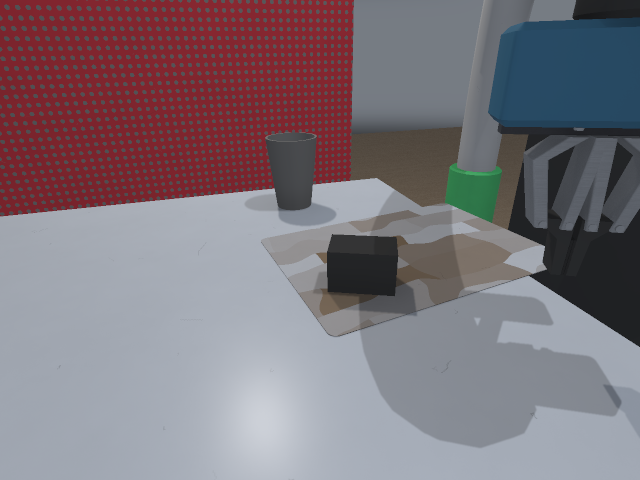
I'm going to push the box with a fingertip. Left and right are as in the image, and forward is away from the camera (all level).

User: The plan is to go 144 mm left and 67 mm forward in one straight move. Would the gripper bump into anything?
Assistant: No
